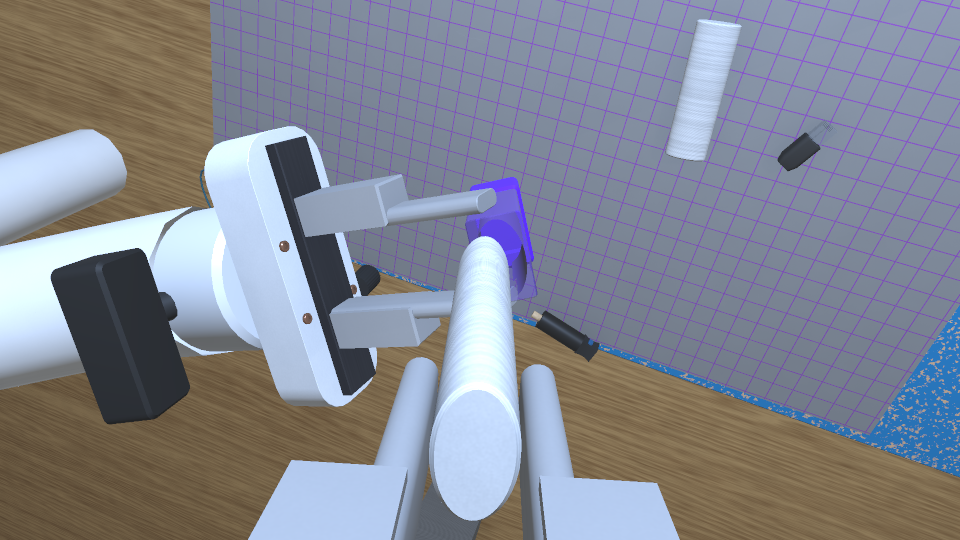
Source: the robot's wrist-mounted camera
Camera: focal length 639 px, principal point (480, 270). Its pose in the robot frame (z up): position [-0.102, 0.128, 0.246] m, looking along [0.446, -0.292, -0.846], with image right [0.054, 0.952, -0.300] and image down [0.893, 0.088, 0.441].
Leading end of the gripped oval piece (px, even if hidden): (483, 279)
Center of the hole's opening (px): (501, 259)
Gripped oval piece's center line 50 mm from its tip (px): (480, 343)
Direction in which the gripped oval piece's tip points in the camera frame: [0.02, -0.32, 0.95]
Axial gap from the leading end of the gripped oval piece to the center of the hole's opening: 26 mm
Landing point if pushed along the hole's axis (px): (484, 259)
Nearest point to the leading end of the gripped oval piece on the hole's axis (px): (502, 280)

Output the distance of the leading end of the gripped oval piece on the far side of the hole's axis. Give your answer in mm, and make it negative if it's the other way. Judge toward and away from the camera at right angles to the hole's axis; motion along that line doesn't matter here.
0

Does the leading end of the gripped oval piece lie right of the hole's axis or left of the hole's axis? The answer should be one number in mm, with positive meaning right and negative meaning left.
-7

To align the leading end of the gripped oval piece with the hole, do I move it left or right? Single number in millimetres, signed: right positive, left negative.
+7

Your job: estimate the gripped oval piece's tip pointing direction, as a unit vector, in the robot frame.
[0.14, -0.29, -0.95]

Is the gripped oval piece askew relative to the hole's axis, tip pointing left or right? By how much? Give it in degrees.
0°

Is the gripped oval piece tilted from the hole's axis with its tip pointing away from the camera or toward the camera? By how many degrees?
Toward, 2°

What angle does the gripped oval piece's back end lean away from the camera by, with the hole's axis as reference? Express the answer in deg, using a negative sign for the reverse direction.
+2

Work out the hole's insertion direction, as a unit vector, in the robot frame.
[0.18, -0.28, -0.94]

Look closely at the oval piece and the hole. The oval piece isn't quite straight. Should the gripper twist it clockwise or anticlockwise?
anticlockwise
